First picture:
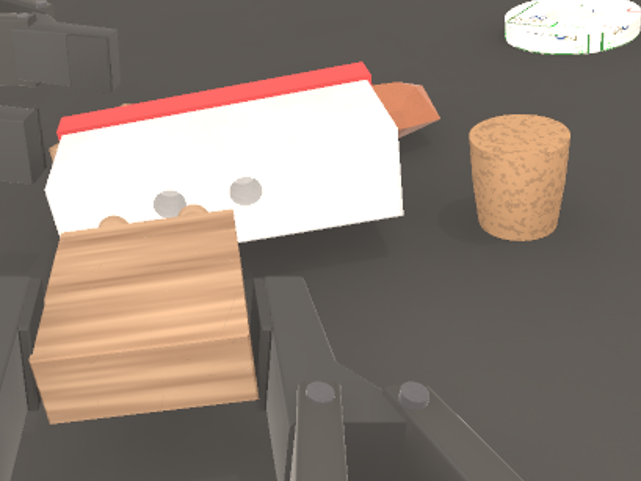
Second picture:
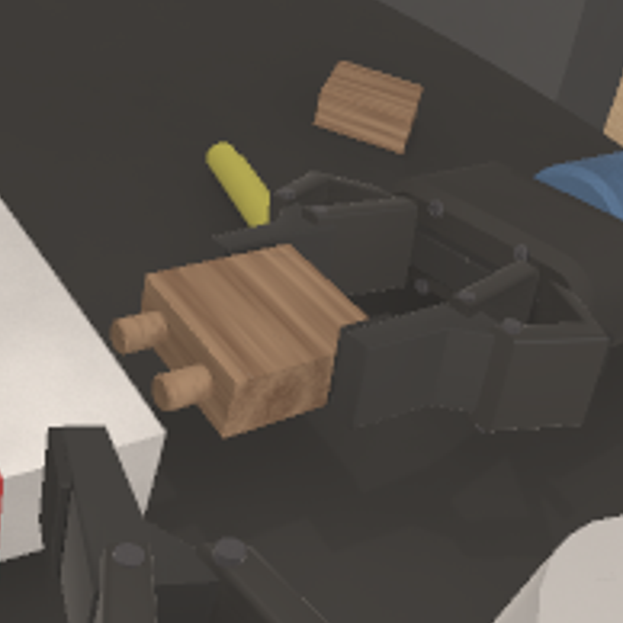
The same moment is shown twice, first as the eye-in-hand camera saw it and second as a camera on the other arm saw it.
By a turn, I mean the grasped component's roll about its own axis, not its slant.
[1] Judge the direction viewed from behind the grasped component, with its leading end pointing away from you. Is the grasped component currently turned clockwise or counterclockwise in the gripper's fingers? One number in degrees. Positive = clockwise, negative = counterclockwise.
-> -9

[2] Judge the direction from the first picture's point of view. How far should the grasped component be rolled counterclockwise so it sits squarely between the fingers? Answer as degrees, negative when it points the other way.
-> -9

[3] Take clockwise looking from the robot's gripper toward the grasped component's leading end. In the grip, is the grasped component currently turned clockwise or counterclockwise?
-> counterclockwise

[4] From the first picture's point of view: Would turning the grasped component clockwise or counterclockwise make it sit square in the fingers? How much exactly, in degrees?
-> clockwise, 9°
